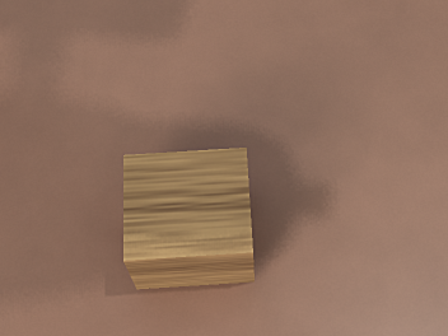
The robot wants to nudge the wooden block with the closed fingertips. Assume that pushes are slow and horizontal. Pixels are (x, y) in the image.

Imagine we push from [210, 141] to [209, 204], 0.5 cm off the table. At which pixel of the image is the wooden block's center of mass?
[190, 219]

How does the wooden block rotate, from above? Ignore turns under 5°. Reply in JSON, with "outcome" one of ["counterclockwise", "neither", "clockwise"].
{"outcome": "clockwise"}
